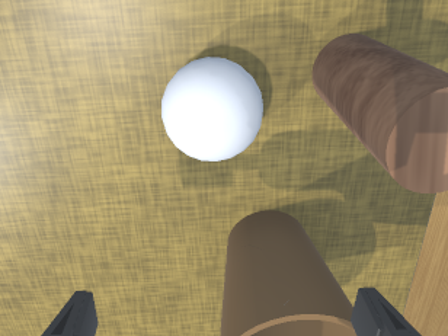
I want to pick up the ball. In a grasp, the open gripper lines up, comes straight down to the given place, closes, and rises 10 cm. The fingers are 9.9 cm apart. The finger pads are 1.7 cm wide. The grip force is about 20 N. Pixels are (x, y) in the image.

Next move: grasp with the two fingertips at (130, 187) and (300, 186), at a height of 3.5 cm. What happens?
The fingers miss it, and close on air.
